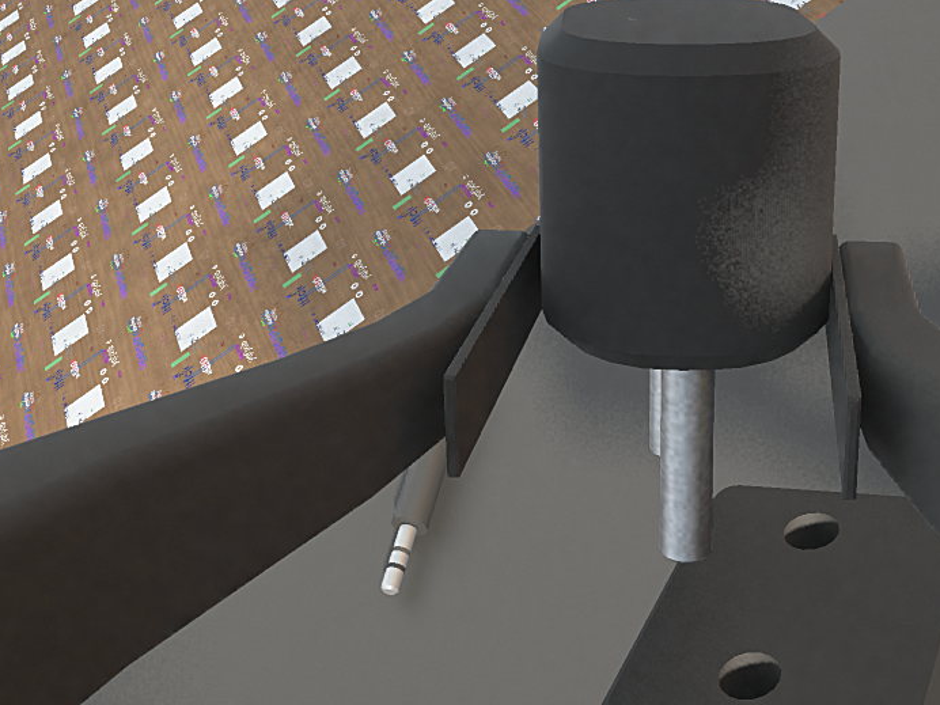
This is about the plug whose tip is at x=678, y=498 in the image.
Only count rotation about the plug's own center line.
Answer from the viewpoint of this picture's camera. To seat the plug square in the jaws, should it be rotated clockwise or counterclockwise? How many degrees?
clockwise, 7.8 degrees

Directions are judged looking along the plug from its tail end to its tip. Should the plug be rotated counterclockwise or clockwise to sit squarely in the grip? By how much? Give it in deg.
clockwise, 7.8 degrees
